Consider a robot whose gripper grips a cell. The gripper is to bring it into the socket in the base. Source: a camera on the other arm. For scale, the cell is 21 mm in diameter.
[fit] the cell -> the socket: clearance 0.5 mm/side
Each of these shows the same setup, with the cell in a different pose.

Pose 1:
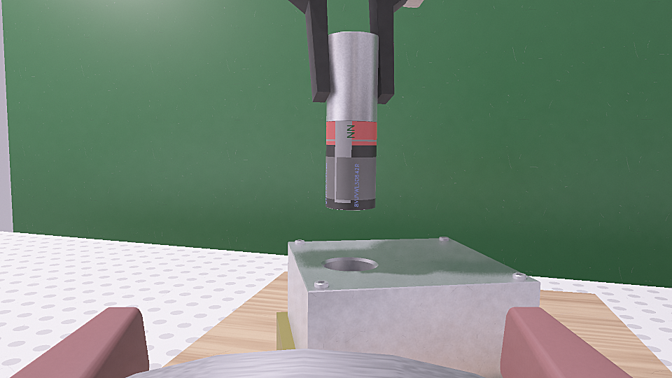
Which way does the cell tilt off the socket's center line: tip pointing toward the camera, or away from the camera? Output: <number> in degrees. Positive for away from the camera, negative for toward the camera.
0.0
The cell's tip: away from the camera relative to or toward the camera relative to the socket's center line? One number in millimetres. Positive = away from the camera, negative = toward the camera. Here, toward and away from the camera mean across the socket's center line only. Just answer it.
0.0
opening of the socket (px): (349,263)
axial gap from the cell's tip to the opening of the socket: 24.3 mm

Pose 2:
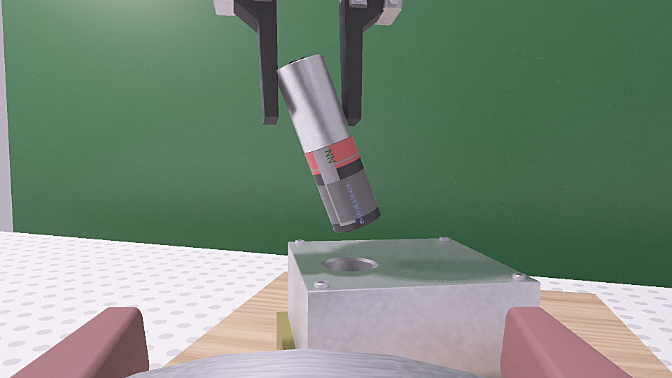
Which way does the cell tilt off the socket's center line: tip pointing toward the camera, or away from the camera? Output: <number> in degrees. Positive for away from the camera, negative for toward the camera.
4.9
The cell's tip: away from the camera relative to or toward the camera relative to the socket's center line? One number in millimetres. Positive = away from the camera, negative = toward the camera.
0.7
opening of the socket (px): (349,263)
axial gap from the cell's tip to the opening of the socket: 17.6 mm
